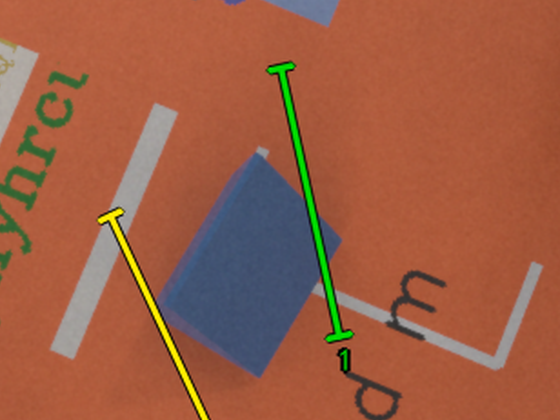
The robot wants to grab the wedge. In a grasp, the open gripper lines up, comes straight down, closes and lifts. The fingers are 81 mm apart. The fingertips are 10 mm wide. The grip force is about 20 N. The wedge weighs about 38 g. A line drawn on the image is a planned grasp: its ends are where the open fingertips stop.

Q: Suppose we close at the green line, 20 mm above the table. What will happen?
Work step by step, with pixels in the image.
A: Open fingertips: [281, 68] and [339, 336]
Way in: clear.
The fingers overlap it by 4 mm from their tips.
They meet a corner or a slope.
That's too steep for friction to hold.
Answer: It slips out of the fingers as they lift.
